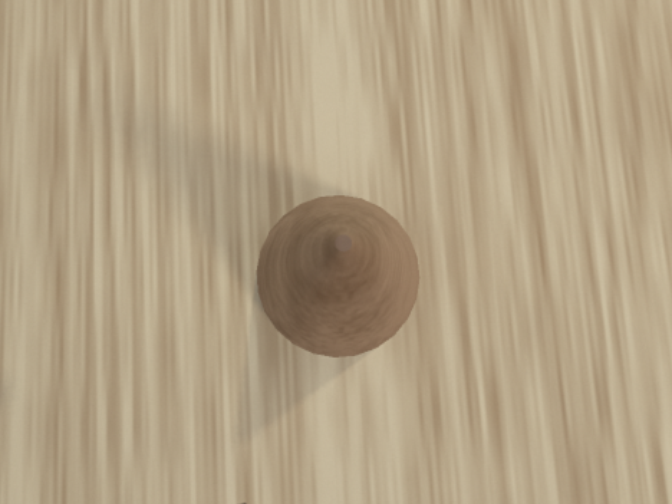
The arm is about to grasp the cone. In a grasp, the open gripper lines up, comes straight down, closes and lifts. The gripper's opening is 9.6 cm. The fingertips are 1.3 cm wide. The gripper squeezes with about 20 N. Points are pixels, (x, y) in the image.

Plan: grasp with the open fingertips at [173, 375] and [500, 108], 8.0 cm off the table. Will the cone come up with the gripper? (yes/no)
no
